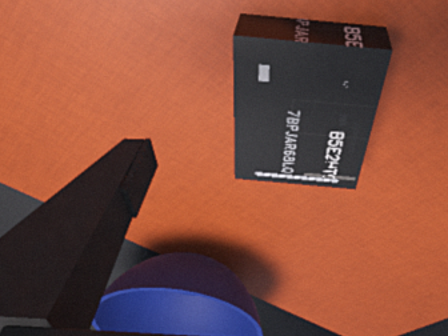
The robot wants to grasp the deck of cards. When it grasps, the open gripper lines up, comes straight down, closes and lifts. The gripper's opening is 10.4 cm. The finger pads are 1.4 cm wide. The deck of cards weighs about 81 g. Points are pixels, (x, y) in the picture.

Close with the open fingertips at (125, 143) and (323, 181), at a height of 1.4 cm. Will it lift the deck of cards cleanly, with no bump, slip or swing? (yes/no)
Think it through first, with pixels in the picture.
Way in: a finger hits the deck of cards at (330, 180).
Answer: no
